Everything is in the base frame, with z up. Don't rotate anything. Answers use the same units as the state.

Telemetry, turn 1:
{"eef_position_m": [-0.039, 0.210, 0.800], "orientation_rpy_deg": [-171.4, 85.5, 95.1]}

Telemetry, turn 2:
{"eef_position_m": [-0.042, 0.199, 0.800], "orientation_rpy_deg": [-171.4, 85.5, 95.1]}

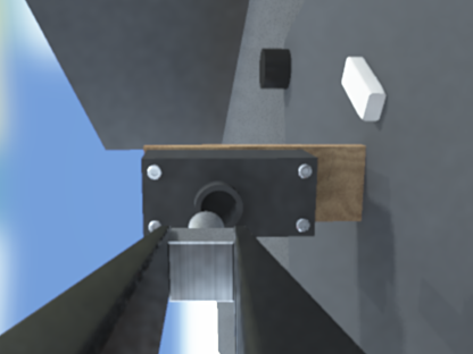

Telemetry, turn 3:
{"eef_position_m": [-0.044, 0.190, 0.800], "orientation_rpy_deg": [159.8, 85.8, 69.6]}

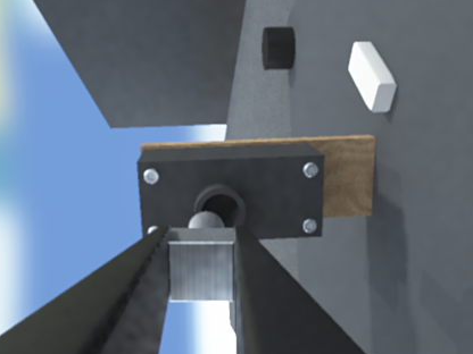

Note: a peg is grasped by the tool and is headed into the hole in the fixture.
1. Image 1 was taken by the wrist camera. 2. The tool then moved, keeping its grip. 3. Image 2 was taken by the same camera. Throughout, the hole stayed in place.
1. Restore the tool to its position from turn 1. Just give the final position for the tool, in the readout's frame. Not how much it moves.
[-0.039, 0.210, 0.800]
